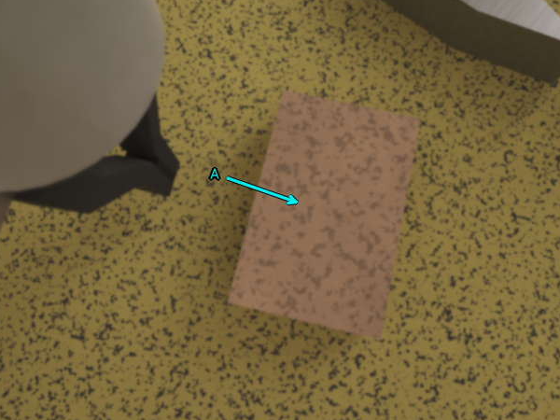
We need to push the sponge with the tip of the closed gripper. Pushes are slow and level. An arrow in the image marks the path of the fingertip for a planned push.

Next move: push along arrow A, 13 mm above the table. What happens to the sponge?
It slides along with almost no turn.

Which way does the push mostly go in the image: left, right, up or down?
right

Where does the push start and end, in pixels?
From [227, 178] to [296, 202]
